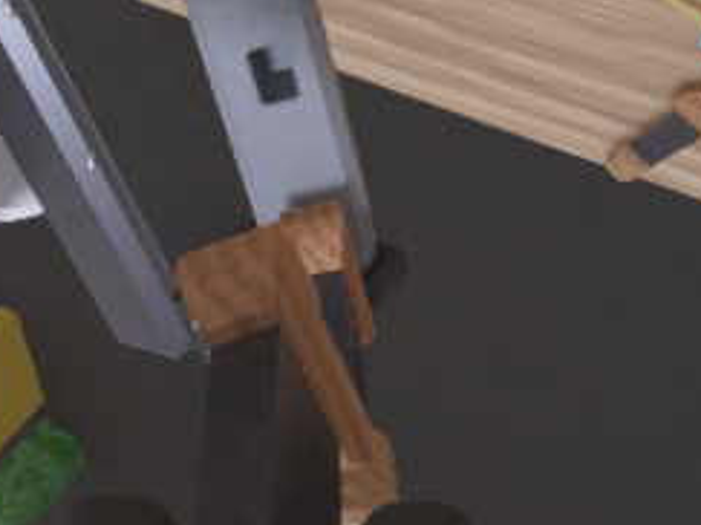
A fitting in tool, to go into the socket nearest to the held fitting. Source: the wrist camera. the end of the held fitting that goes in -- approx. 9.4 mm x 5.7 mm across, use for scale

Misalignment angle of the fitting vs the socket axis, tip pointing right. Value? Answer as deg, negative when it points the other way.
2
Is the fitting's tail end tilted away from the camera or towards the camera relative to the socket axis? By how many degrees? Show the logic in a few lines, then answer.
If it were straight, the fitting would be seen about 39° from end-on
It's seen about 27° from end-on
Its tail end leans 39 - 27 = 12° towards the camera, so its tip points away from the camera
Answer: 12° towards
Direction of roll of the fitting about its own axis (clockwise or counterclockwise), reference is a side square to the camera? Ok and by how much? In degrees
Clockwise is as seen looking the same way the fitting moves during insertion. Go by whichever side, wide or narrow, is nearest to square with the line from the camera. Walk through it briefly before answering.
Across its tip, its midline runs from [261, 277] to [303, 262]
Square to the camera, that would run from [259, 269] to [305, 271]
So it's rolled about 25° counterclockwise
Answer: 25° counterclockwise
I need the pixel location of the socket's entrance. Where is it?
[273, 75]
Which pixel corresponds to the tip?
[282, 270]
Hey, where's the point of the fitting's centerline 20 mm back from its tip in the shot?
[278, 366]
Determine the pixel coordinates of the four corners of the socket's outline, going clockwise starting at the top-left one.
[246, 53], [285, 43], [300, 98], [262, 107]
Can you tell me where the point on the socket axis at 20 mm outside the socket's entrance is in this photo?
[277, 147]
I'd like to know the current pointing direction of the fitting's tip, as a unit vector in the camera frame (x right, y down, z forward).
[0.08, -0.35, 0.93]
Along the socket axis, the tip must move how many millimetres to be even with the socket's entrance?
46.0 mm
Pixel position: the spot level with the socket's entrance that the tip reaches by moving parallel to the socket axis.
[273, 75]
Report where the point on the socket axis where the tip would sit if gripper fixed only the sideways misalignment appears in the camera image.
[282, 270]
